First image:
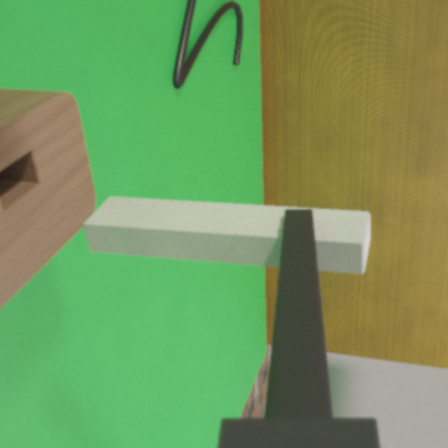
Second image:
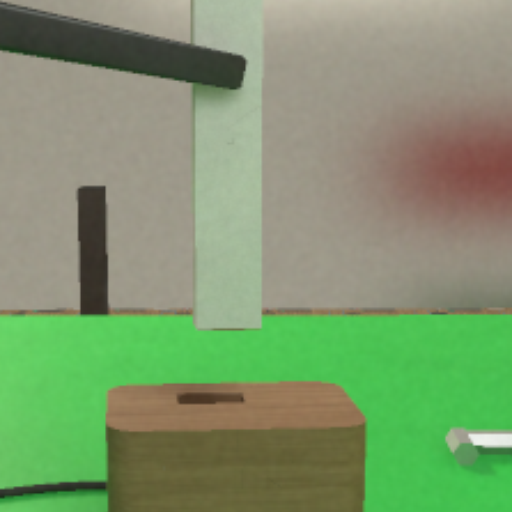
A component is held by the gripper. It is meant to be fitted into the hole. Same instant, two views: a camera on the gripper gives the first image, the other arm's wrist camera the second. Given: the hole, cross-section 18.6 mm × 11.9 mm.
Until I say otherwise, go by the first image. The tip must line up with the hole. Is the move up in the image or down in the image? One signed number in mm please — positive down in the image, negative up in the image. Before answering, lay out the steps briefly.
Tip at (98, 223), hole at (18, 180)
Gap along the axis ≈ 23.3 mm
Pushed straight in, it lands at (35, 217)
Its miss has a component of 35.4 px down in the image
Scale that way ≈ 3.07 px/mm
Offset = 35.4 / 3.07 = 11.5 mm
So: -11.5

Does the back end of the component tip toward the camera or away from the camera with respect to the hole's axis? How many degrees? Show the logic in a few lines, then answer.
Tip at (98, 223)
50 mm back along its center line: (245, 233)
If it were straight, that would be at (245, 238)
The difference has a component of 0.8 px toward the camera
At about 0.88 px/mm, that's 0.8 / 0.88 = 0.9 mm
Its back end leans asin(0.9 / 50) = 1° that way, so its tip points away from the camera
So: 1 deg toward

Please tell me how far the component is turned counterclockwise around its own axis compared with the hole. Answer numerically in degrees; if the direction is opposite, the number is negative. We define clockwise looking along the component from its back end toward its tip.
1

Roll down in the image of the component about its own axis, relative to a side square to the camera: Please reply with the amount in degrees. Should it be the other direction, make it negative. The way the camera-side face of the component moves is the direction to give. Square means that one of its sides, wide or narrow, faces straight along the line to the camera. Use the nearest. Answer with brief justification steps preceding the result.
Across its tip, its midline runs from (95, 211) to (101, 235)
Square to the camera, that would run from (100, 209) to (97, 237)
So it's rolled about 34° down in the image
So: 34

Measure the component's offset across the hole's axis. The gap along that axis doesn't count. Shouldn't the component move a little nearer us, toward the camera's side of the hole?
Yes

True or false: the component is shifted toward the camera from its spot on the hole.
False

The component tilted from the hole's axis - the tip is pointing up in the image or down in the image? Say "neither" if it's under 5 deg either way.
neither

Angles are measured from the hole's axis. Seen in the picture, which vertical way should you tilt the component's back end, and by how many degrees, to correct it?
Down, 2°
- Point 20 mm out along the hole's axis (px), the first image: (75, 184)
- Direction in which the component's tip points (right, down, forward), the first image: [-0.98, -0.05, 0.21]
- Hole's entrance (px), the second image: (211, 398)
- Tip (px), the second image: (226, 327)
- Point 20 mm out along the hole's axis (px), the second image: (210, 329)
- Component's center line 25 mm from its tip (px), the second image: (226, 234)
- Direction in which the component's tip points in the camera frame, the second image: [0.02, 0.98, 0.19]
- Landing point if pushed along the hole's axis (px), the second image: (226, 411)
